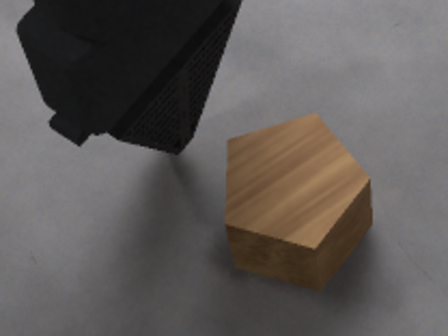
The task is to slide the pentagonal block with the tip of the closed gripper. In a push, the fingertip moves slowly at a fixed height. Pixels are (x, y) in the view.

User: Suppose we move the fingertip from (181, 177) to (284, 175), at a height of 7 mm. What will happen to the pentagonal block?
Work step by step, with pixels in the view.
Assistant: In the view, it goes mostly right.
The center of mass is at (294, 203). Projected to the push's height, it's at (296, 218).
The push's line passes above the center of mass.
Pushing right, above the center of mass, turns it clockwise.
Answer: It slides, and turns clockwise by about 35° (seen from above).
